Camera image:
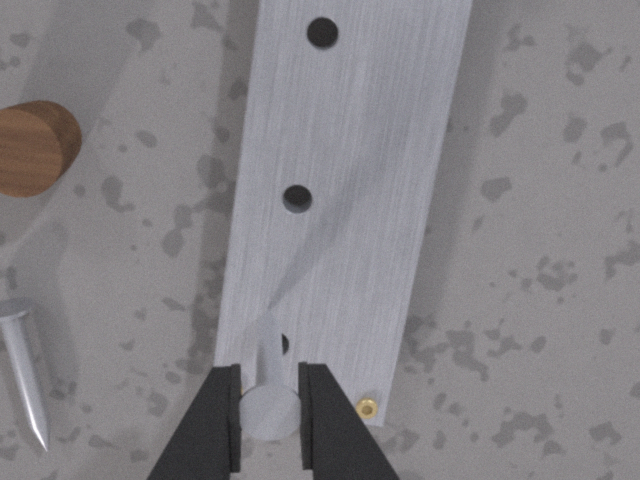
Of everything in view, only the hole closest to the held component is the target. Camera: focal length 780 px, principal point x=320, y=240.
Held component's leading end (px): x=268, y=309
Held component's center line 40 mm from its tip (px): x=270, y=406
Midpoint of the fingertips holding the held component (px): x=269, y=387
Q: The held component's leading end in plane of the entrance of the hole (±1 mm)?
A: Yes
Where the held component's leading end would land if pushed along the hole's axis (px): x=268, y=309
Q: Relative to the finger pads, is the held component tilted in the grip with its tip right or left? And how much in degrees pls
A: 0°
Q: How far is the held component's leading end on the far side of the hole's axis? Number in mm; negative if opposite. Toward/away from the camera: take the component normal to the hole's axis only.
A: -9
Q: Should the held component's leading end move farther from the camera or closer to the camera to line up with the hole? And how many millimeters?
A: Farther, 9 mm
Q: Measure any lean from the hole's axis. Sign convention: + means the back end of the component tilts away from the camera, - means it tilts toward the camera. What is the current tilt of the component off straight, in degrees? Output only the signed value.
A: +4
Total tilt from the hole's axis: 5°
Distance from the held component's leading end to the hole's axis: 10 mm
